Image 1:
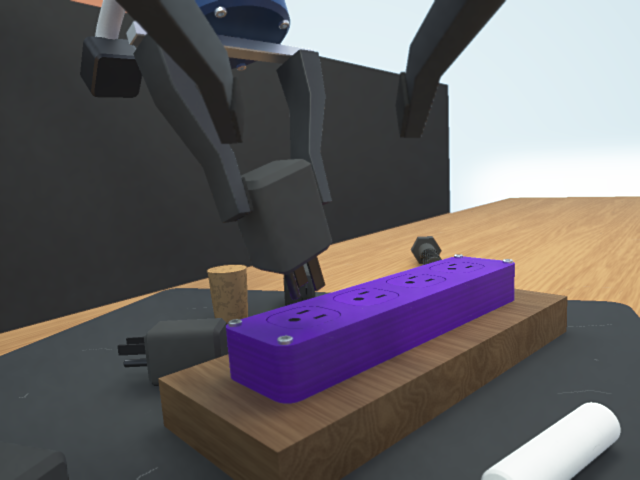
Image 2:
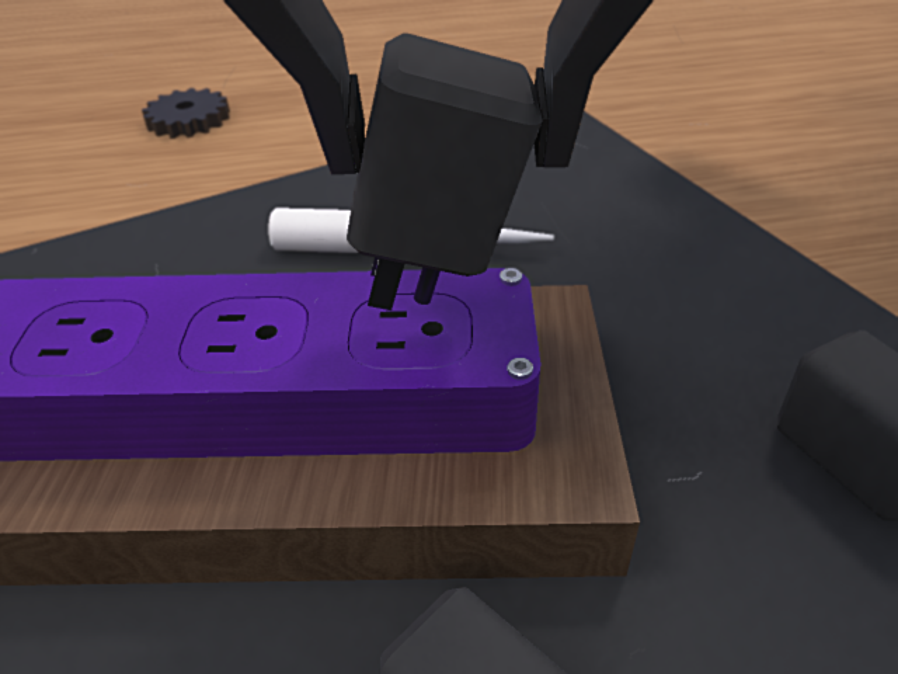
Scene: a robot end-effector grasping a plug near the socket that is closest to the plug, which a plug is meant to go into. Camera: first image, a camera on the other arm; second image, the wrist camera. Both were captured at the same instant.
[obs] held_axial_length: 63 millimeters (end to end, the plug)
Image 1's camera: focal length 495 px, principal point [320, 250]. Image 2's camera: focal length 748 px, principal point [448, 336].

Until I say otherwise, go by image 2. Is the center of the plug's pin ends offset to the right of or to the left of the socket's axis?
Left

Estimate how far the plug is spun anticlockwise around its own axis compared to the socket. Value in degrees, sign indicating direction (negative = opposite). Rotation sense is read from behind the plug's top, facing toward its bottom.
1

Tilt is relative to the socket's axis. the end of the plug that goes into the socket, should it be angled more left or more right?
right

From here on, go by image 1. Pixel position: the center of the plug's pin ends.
[304, 291]

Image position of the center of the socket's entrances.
[303, 316]

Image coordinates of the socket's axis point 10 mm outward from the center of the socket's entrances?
[302, 297]

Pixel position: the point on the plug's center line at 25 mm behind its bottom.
[290, 246]

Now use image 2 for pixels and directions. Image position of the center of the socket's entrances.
[410, 329]

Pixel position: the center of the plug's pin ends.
[399, 295]

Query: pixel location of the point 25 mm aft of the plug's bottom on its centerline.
[422, 217]

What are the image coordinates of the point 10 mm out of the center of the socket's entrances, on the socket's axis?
[408, 300]

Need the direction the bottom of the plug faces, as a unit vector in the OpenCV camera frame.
[-0.26, 0.72, 0.64]

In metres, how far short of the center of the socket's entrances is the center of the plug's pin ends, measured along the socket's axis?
0.0122 m

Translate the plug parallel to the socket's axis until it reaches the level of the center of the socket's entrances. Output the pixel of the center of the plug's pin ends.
[403, 330]

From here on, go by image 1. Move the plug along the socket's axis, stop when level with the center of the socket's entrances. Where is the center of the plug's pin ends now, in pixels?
[306, 315]

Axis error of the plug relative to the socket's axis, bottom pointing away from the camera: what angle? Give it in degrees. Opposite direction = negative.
11
